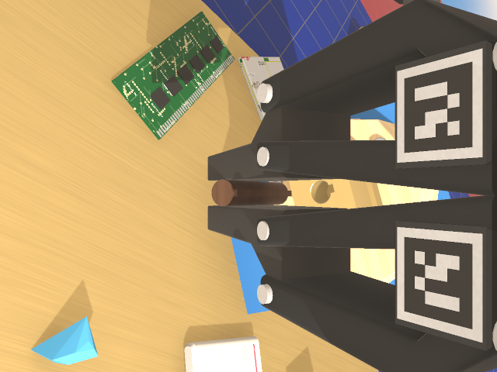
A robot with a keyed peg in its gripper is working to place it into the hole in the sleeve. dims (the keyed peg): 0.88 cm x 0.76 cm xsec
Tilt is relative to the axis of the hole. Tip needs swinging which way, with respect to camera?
Toward the camera.

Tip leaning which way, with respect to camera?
Away from the camera.

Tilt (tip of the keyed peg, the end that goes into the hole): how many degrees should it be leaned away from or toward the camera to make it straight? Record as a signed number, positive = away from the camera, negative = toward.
-8°

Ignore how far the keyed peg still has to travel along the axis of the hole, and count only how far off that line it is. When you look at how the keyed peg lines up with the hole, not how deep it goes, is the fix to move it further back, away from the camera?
No

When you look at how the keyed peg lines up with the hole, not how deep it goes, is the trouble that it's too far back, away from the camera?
Yes

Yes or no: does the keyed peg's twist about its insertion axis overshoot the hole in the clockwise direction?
Yes

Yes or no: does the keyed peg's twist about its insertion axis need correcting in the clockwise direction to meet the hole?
No
